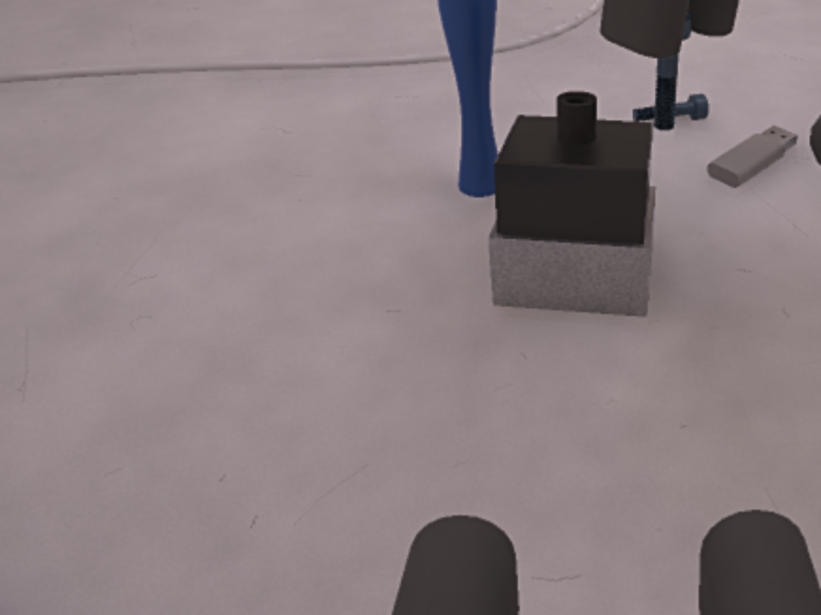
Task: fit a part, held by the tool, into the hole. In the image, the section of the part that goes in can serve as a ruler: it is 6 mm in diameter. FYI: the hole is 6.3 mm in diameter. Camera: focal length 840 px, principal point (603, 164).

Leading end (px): (664, 126)
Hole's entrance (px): (576, 98)
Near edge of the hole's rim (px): (576, 102)
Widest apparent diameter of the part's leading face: 21 px
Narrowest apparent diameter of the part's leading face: 8 px
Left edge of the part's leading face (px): (653, 126)
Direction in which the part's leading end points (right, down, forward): [-0.02, 0.90, 0.44]
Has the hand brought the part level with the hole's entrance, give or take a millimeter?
Yes
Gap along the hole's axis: 0.2 mm
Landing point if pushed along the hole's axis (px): (664, 127)
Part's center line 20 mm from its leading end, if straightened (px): (668, 59)
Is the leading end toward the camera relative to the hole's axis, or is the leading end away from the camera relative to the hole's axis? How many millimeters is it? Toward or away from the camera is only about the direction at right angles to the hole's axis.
Toward, 20.3 mm
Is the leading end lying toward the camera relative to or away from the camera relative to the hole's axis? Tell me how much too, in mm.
Toward, 20.3 mm
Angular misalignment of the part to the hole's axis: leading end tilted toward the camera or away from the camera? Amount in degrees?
0°
